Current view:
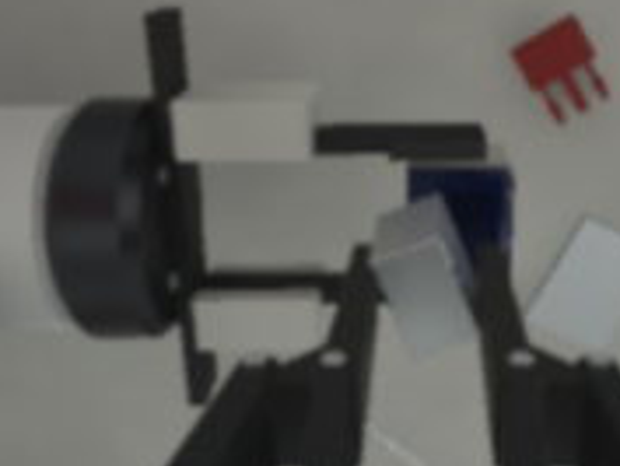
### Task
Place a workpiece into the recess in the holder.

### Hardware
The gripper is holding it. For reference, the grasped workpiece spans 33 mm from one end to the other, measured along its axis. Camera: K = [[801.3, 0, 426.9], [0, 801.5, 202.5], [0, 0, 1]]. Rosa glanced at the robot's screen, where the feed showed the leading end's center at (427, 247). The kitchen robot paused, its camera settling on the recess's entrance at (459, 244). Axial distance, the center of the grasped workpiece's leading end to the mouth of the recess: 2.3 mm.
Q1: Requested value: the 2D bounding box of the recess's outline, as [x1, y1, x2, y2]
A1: [425, 196, 494, 291]
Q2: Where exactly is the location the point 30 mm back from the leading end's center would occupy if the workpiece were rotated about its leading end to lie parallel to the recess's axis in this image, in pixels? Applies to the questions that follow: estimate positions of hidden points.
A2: (427, 294)
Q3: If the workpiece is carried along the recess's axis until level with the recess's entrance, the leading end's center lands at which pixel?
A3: (427, 244)
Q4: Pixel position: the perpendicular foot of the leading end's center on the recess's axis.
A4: (459, 247)
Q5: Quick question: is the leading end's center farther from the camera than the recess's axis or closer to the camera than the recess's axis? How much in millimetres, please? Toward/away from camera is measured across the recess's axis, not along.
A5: closer, 0.6 mm
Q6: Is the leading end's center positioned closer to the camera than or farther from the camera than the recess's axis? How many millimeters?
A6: closer, 0.6 mm
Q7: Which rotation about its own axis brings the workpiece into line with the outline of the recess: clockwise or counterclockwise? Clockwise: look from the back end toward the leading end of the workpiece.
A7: clockwise
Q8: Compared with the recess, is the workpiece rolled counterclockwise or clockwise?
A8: counterclockwise
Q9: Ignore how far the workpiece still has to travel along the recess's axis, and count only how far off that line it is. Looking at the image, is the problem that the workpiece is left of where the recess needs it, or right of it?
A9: It's left of it.
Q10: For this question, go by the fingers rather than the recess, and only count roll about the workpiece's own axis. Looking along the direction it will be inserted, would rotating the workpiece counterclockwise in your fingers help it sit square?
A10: No
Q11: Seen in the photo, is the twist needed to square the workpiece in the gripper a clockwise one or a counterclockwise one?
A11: It's a clockwise twist.
